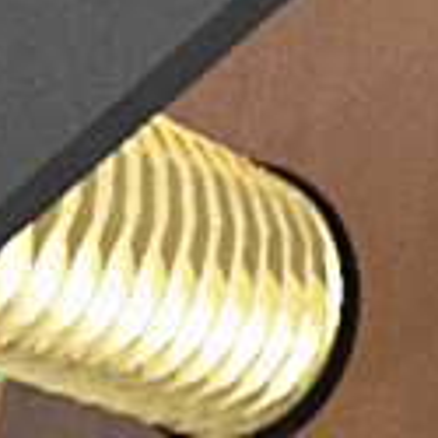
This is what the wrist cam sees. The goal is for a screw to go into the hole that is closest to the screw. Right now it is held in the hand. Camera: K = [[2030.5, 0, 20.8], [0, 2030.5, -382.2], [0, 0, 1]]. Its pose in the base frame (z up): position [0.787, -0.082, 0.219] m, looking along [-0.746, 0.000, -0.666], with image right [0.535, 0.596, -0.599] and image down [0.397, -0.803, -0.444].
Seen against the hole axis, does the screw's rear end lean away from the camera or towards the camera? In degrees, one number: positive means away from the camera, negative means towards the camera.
0

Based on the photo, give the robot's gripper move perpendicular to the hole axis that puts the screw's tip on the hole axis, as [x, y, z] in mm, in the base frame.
[0.2, -0.1, 0.0]

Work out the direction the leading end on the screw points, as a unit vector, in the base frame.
[0.00, 0.00, -1.00]

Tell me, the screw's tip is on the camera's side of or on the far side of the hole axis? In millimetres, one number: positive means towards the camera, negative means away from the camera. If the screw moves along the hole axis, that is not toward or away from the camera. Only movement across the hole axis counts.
-0.2

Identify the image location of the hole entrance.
(234, 305)

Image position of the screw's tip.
(231, 302)

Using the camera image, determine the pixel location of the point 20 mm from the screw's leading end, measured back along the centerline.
(74, 236)

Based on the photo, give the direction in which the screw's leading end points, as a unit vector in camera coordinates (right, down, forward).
[0.60, 0.45, 0.66]

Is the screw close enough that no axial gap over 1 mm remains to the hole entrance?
yes

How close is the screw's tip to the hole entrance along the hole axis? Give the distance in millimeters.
0.2 mm

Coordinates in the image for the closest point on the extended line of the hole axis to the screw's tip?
(232, 304)

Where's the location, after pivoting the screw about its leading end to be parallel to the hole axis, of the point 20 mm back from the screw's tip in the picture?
(75, 237)

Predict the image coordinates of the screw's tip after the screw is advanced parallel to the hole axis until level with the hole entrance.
(232, 302)
